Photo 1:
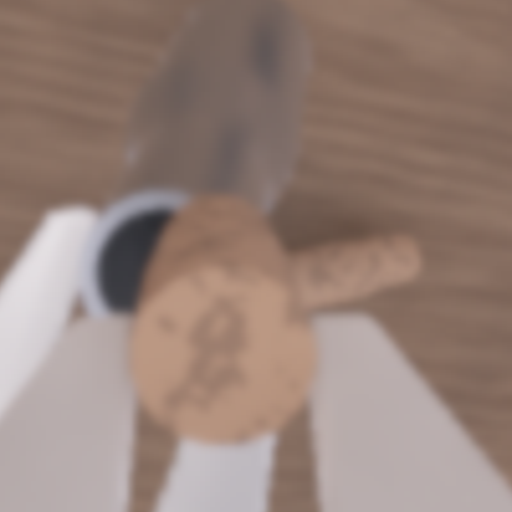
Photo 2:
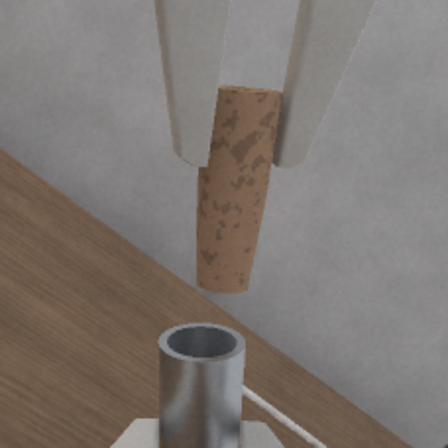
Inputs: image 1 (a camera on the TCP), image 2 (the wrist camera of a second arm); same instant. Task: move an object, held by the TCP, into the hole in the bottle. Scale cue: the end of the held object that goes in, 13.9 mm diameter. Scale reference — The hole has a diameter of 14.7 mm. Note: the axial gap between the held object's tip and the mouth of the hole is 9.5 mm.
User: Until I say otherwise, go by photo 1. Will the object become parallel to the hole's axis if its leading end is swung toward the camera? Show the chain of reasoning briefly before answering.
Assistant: If it were straight, the object would be seen about 16° from end-on
It's seen about 13° from end-on
Its tail end leans 16 - 13 = 3° toward the camera, so its leading end points away from the camera
Final answer: yes

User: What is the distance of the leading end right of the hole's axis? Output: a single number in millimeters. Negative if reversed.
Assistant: 4.4

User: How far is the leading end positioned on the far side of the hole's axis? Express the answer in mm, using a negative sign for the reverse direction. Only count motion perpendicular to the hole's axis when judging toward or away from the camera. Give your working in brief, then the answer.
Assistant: Photo 1: leading end at (217, 247), hole at (164, 275)
Photo 2: leading end at (222, 285), hole at (202, 341)
Let g be the gap along the axis, d the offset away from photo 1's camera, and s the offset to the right in photo 1
s ≈ 4.4 mm
In photo 1 it looks -4.4 mm out along the axis: 0.3 g + 0.95 d - 0.04 s = -4.4
In photo 2 it looks 12.0 mm out along the axis: 0.9 g - 0.44 d + 0.02 s = 12.0
Solving: g = 9.6 mm, d = -7.5 mm
Final answer: -7.5

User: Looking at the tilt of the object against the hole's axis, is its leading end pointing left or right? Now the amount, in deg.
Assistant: left, 4 degrees
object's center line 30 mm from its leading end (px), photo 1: (222, 330)
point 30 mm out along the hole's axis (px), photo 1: (131, 370)
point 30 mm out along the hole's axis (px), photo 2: (205, 196)
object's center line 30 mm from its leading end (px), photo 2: (238, 134)
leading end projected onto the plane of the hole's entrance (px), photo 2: (220, 326)
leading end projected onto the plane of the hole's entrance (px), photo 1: (224, 222)

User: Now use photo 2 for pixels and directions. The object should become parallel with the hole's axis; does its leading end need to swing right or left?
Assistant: right

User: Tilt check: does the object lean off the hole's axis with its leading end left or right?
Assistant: left

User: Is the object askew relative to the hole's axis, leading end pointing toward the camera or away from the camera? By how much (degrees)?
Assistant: toward, 4 degrees

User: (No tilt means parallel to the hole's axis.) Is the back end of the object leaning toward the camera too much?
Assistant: No
